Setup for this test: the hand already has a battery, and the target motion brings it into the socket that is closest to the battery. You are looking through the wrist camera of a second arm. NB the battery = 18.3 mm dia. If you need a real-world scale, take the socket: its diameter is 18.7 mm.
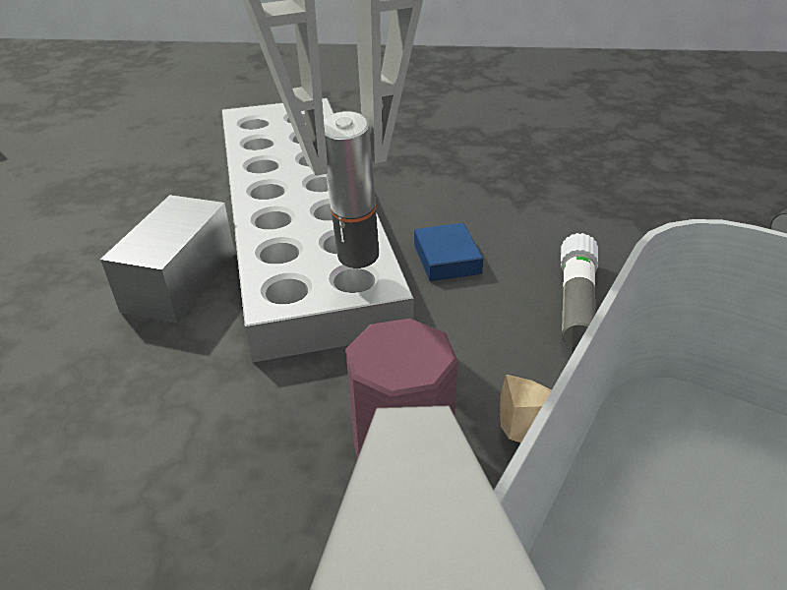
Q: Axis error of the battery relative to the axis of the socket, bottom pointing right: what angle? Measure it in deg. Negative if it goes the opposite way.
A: 2
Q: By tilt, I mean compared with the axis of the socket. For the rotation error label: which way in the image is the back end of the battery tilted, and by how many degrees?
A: Left, 2°
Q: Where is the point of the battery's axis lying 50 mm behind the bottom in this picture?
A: (347, 158)
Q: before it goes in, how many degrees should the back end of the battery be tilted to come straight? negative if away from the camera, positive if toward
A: -8°
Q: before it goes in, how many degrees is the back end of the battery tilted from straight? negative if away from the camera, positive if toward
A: +8°
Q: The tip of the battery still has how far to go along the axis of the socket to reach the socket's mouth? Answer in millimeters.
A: 12.7 mm
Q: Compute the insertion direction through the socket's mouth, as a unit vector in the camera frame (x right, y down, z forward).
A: [0.02, 0.78, 0.63]
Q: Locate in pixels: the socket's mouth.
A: (354, 277)
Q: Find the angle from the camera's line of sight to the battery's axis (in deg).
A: 47 deg
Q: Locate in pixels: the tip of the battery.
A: (358, 254)
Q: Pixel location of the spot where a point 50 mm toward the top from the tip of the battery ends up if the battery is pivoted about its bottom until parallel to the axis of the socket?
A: (351, 148)
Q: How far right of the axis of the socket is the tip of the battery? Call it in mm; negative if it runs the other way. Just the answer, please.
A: 2.6
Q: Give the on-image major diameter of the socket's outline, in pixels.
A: 42 px
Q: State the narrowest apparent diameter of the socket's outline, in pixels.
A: 25 px
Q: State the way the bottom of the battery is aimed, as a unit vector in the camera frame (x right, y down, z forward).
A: [0.04, 0.68, 0.73]
